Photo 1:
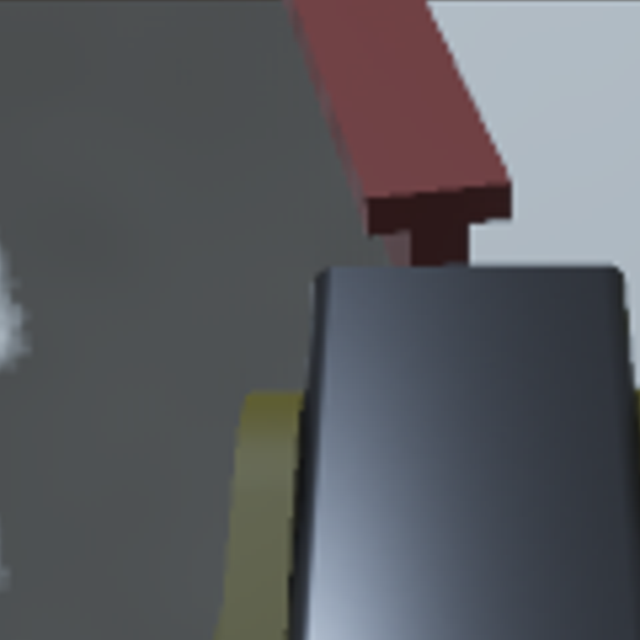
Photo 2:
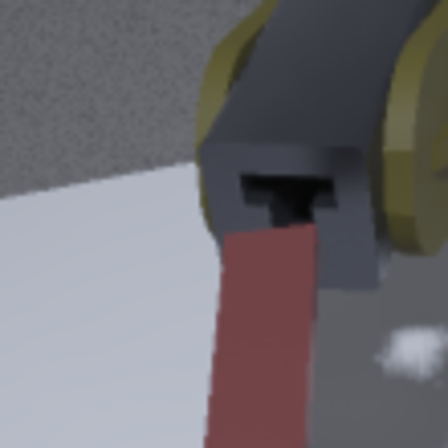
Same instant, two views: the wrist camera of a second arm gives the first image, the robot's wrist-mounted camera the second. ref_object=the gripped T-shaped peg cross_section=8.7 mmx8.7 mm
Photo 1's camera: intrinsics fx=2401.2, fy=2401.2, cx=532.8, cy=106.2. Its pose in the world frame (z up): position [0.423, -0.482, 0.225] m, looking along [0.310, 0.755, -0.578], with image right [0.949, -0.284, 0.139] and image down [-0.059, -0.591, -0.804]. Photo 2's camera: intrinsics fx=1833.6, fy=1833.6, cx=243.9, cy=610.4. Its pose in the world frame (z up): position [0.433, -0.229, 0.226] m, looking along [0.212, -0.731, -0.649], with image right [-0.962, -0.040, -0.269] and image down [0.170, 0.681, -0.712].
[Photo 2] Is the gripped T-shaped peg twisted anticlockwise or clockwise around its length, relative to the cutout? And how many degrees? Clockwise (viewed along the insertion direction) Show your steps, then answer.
Across its tip, its midline runs from (233, 269) to (323, 259)
Matched to the cutout, that would run from (233, 268) to (323, 260)
So it's rolled about 1° anticlockwise
So: Anticlockwise, 1 deg
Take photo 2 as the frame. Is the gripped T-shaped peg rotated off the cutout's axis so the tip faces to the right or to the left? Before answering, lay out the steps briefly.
Tip at (278, 264)
20 mm back along its center line: (267, 415)
If it were straight, that would be at (216, 400)
The difference has a component of 53.4 px to the right
At about 11.34 px/mm, that's 53.4 / 11.34 = 4.7 mm
Its tail end leans asin(4.7 / 20) = 14° that way, so its tip points to the left
So: Left
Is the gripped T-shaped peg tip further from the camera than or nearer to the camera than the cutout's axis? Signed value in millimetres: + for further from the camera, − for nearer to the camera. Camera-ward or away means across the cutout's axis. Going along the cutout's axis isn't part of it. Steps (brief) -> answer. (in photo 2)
Photo 2: tip at (278, 264), cutout at (290, 218)
Photo 1: tip at (440, 253), cutout at (470, 384)
Let g be the gap along the axis, d the offset away from photo 2's camera, and s the offset to the right in photo 2
s ≈ 0.8 mm
In photo 2 it looks 4.4 mm out along the axis: 0.63 g + 0.78 d = 4.4
In photo 1 it looks 7.7 mm out along the axis: 0.66 g - 0.66 d - 0.35 s = 7.7
Solving: g = 9.8 mm, d = -2.3 mm
So: -2.3
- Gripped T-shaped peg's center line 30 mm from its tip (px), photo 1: (348, 26)
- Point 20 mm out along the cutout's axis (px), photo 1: (468, 172)
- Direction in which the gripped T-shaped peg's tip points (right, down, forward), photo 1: [0.24, 0.47, -0.85]
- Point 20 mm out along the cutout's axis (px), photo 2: (232, 344)
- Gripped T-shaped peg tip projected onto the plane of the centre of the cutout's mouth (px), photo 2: (305, 205)
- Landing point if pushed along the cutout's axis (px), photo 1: (439, 362)
